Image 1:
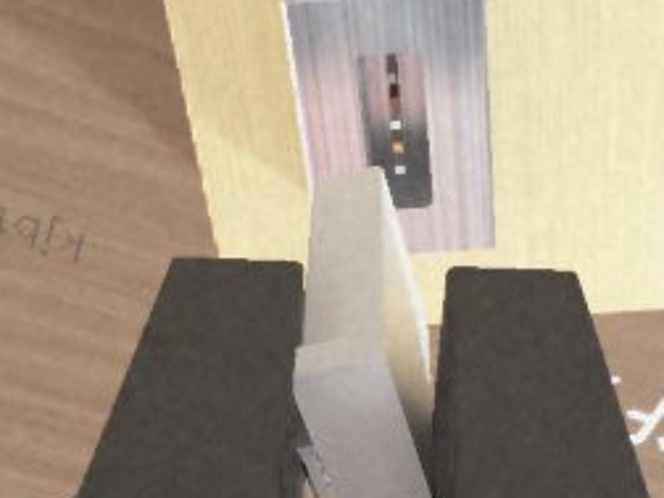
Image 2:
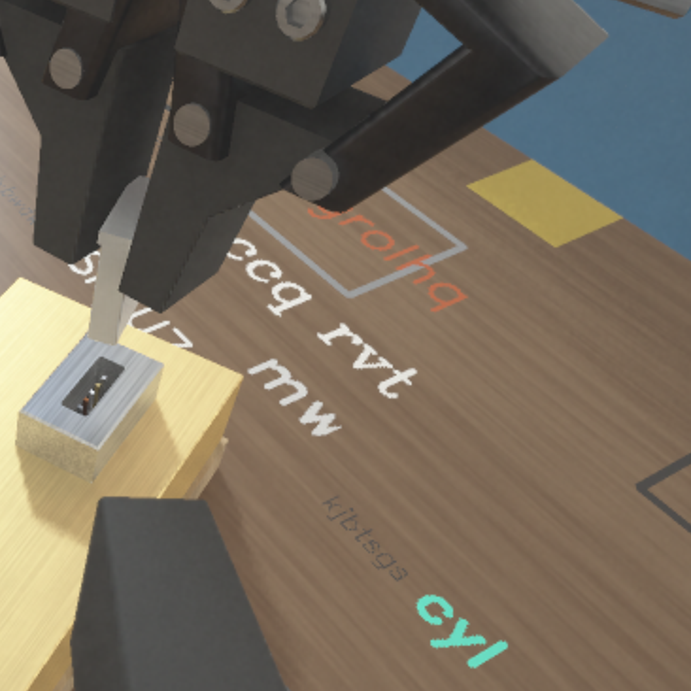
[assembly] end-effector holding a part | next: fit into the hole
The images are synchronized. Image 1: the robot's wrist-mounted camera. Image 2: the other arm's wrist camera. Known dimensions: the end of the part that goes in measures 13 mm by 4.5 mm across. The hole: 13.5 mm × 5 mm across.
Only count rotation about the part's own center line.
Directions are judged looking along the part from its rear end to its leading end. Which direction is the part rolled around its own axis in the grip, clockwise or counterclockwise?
counterclockwise
